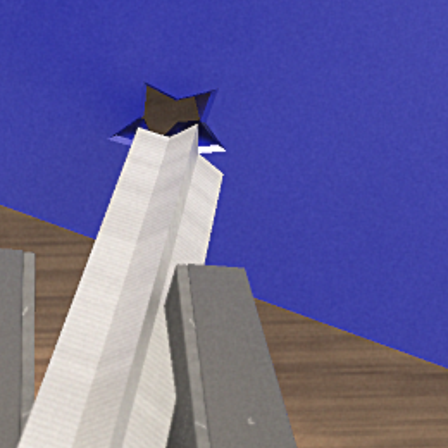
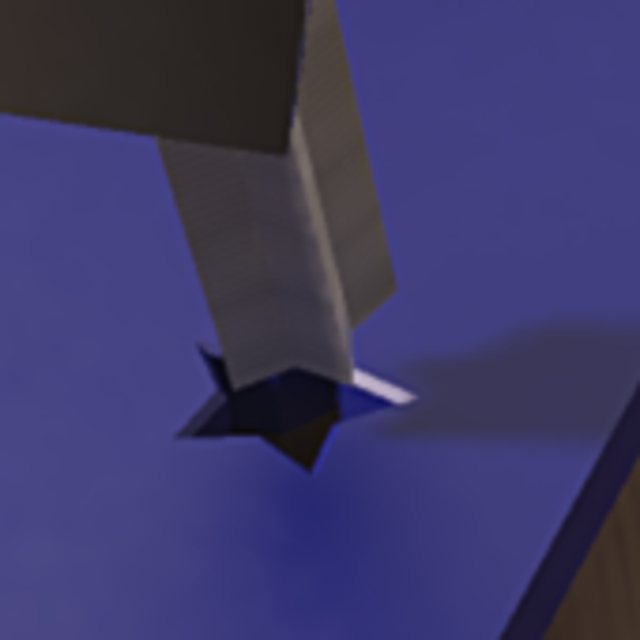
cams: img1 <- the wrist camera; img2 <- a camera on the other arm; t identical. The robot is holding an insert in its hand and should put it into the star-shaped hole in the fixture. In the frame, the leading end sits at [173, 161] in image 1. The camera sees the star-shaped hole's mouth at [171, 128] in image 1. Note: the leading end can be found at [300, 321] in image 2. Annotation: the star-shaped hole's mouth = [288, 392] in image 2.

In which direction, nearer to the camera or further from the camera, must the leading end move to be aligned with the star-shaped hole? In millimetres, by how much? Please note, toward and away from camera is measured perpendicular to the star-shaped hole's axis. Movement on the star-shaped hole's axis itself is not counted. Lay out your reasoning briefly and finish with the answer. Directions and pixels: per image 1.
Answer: Image 1: leading end at [173, 161], star-shaped hole at [171, 128]
Image 2: leading end at [300, 321], star-shaped hole at [288, 392]
Let g be the gap along the axis, d the offset away from image 1's camera, and s the offset to the right in image 1
s ≈ -0.4 mm
In image 1 it looks 3.3 mm out along the axis: 0.56 g + 0.83 d = 3.3
In image 2 it looks 3.5 mm out along the axis: 0.76 g + 0.12 d + 0.63 s = 3.5
Solving: g = 4.8 mm, d = 0.7 mm
So: Nearer, 0.7 mm
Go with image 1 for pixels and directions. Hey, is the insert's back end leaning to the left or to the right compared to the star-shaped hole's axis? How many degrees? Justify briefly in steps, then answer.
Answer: Leading end at [173, 161]
30 mm back along its center line: [121, 336]
If it were straight, that would be at [216, 377]
The difference has a component of 84.1 px to the left
At about 12.71 px/mm, that's 84.1 / 12.71 = 6.6 mm
Its back end leans asin(6.6 / 30) = 13° that way, so its leading end points to the right
So: Left, 13°
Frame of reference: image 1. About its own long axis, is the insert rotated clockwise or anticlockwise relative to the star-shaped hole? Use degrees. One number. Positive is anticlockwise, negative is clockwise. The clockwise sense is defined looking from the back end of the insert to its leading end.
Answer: 19
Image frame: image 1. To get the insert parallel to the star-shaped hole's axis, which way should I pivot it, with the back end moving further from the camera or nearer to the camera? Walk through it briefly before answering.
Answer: Leading end at [173, 161]
30 mm back along its center line: [121, 336]
If it were straight, that would be at [216, 377]
The difference has a component of 46.8 px nearer to the camera
At about 9.23 px/mm, that's 46.8 / 9.23 = 5.1 mm
Its back end leans asin(5.1 / 30) = 10° that way, so its leading end points further from the camera
So: Further
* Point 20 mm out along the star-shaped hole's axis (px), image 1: [196, 250]
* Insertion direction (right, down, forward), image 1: [-0.02, -0.54, 0.84]
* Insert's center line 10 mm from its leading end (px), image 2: [266, 196]
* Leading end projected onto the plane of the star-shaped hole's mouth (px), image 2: [305, 394]
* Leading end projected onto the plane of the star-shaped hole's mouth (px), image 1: [168, 135]
